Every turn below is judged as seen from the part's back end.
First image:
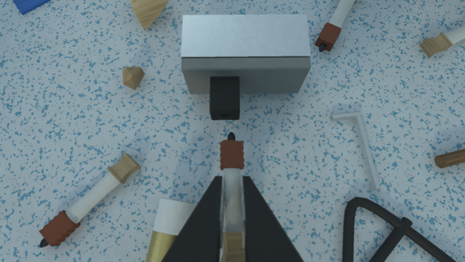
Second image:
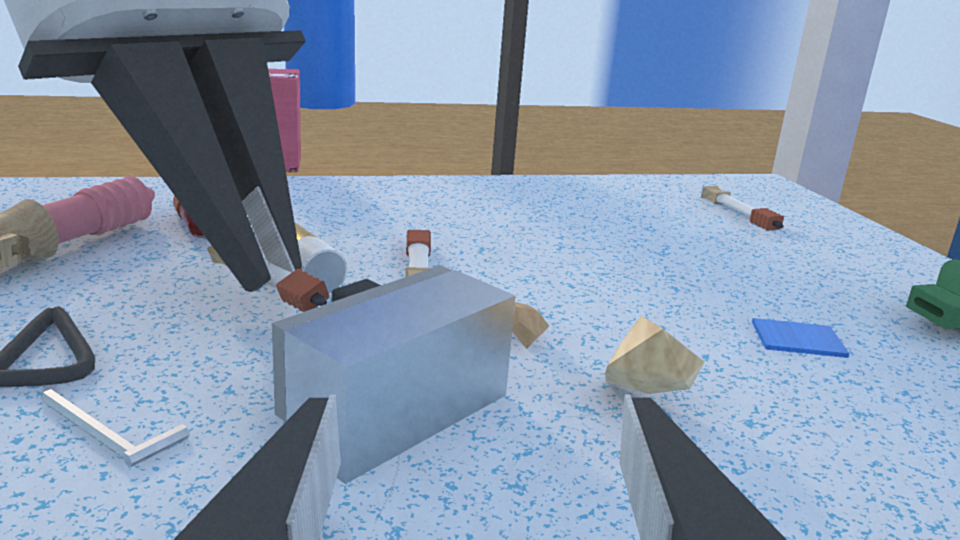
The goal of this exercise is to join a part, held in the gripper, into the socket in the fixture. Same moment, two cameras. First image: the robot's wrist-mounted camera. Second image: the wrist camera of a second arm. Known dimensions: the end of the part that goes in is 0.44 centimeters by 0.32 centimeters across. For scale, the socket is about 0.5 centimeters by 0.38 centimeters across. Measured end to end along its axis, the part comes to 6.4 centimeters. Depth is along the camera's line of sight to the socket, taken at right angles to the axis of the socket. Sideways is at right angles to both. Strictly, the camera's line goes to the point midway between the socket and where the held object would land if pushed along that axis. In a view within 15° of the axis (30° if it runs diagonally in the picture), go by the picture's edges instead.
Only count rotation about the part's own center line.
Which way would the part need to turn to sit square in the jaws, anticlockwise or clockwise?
Anticlockwise
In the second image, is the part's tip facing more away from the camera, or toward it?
Toward
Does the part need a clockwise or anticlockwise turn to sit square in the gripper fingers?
Anticlockwise
